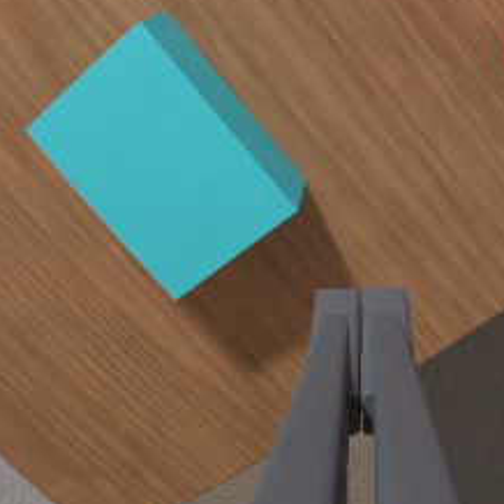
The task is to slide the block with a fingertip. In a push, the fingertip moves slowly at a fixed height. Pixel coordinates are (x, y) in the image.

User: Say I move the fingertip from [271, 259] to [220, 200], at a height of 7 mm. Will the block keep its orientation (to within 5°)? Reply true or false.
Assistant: true
